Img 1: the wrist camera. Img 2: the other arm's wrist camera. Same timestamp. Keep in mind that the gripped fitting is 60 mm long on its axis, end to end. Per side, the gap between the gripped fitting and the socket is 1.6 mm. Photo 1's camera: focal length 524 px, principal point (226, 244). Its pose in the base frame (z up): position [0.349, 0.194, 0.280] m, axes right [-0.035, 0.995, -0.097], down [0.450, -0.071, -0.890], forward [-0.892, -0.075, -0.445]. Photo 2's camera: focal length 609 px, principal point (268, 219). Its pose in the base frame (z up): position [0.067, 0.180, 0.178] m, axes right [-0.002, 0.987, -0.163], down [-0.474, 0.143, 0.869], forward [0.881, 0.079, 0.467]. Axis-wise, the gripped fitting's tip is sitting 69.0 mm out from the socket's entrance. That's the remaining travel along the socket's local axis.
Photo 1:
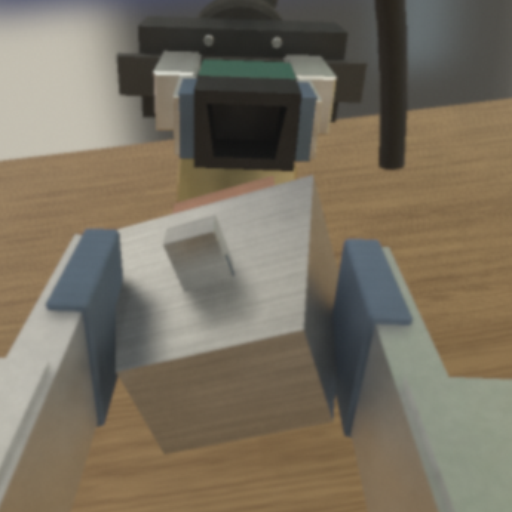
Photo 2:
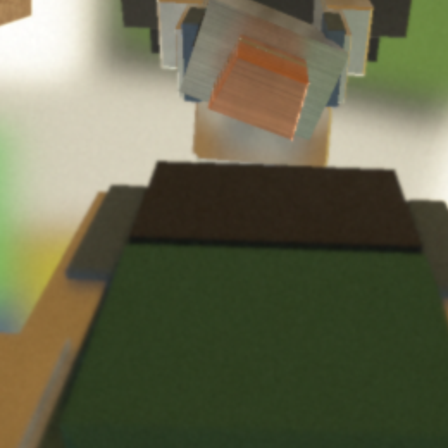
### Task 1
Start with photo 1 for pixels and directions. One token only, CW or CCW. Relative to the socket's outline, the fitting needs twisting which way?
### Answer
CW
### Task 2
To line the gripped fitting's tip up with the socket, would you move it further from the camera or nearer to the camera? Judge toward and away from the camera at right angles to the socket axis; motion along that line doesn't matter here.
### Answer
further
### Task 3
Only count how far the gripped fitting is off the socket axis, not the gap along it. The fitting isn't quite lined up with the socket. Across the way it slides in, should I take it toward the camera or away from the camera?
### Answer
away
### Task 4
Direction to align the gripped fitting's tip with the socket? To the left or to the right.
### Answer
right
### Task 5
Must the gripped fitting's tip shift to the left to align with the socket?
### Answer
no
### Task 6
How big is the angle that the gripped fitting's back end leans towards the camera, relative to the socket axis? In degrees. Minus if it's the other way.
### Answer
0.0
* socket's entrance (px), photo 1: (245, 132)
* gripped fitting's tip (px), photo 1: (233, 217)
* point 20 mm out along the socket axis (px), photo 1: (245, 151)
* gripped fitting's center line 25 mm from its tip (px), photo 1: (231, 272)
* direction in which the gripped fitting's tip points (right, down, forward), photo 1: [0.03, -0.51, 0.86]
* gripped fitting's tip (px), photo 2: (261, 98)
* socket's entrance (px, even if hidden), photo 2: (272, 240)
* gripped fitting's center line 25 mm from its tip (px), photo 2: (263, 68)
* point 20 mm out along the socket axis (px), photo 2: (273, 184)
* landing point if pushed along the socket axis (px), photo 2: (254, 243)
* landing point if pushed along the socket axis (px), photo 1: (236, 130)
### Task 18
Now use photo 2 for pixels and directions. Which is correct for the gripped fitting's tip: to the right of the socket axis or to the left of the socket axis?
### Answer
left
